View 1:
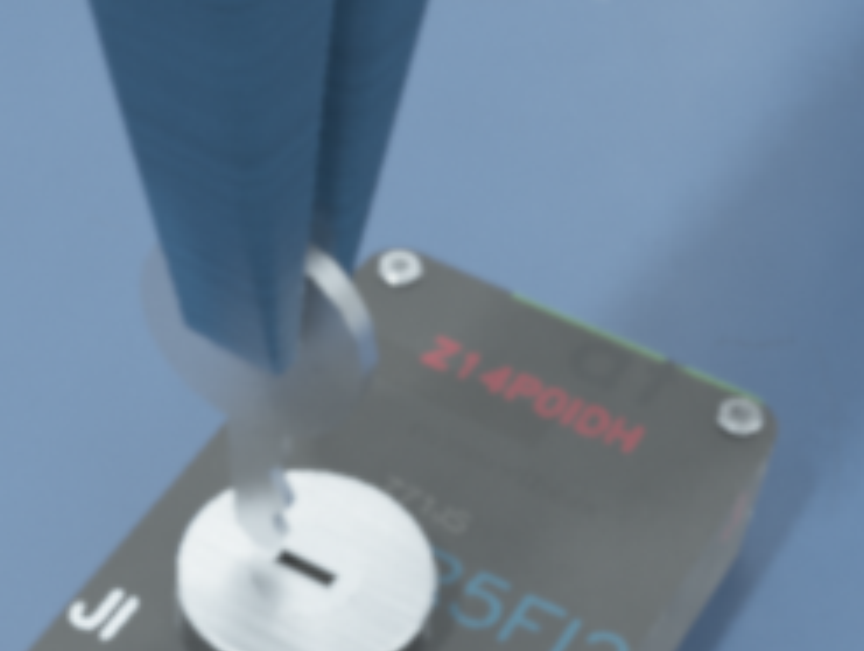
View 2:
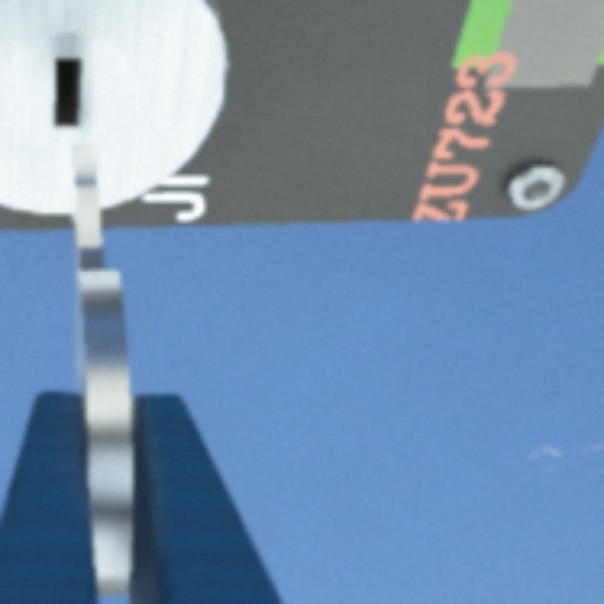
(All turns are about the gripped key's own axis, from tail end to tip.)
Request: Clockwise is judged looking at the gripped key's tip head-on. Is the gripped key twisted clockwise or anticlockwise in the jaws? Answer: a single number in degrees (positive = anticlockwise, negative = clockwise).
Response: -6
